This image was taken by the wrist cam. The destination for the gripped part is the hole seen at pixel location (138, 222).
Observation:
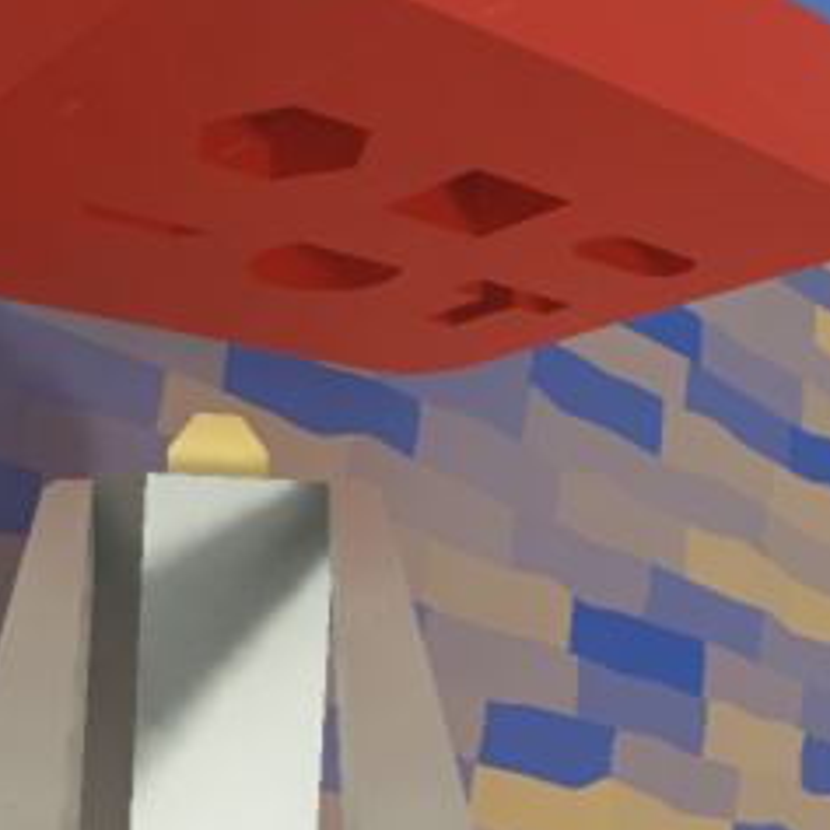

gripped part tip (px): [217, 414]
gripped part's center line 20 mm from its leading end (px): [208, 592]
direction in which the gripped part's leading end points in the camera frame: [0.05, -1.00, -0.02]
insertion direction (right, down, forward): [0.01, -0.99, 0.16]
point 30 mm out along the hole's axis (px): [132, 499]
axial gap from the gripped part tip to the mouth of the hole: 17.8 mm
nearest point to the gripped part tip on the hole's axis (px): [134, 383]
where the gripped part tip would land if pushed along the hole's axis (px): [218, 264]
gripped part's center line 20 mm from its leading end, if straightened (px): [215, 592]
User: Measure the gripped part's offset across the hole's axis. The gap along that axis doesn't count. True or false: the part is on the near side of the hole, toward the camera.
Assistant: False
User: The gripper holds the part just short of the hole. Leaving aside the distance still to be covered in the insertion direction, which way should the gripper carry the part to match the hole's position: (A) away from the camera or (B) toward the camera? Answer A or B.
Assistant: B
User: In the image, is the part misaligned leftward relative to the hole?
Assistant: No
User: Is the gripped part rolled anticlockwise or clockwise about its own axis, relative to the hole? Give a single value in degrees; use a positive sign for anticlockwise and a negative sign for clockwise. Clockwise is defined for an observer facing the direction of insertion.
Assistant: 3
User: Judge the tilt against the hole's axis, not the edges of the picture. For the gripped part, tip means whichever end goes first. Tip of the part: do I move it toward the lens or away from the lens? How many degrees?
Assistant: Away from the lens, 11°
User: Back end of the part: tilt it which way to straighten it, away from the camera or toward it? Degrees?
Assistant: Toward the camera, 11°
